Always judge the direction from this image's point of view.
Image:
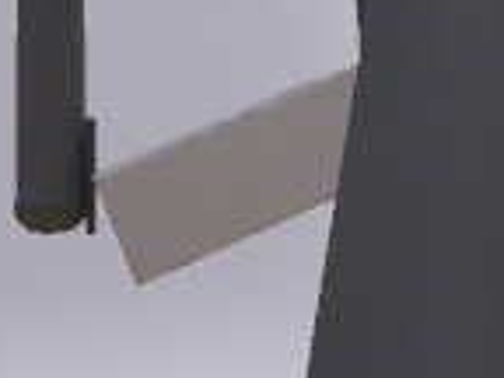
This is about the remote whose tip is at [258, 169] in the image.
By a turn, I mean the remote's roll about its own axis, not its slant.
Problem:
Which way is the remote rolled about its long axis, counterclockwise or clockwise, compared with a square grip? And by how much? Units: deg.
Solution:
Counterclockwise, 21°
